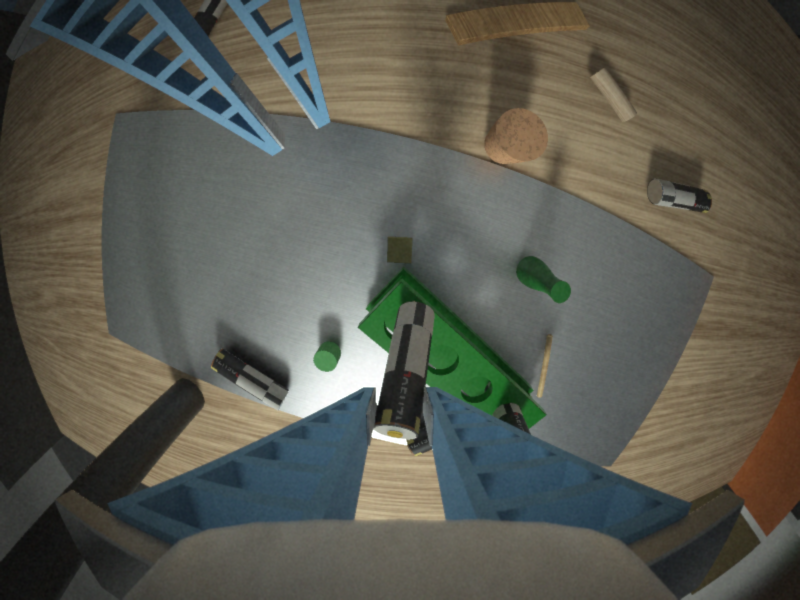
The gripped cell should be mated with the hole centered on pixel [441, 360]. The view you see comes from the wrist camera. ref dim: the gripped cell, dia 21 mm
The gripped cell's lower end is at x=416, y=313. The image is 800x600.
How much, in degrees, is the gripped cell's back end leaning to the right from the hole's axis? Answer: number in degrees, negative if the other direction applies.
-11
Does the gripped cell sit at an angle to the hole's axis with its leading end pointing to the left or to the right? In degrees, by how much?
11° right
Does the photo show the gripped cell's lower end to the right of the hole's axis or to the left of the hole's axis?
left
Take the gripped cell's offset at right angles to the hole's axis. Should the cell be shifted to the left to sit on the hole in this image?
No
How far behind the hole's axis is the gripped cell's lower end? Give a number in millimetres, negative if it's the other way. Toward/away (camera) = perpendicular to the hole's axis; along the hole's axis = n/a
-35.3
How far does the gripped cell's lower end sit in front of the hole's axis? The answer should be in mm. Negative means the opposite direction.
35.3
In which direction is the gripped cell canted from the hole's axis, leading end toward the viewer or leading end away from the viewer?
toward
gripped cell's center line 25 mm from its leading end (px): x=409, y=350
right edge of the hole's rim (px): x=459, y=358
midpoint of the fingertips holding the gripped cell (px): x=399, y=400
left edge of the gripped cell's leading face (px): x=398, y=312
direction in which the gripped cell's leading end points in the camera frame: [0.16, -0.74, 0.65]
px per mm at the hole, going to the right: 1.6
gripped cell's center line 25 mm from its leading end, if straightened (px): x=416, y=331
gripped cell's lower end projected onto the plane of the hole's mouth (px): x=416, y=310
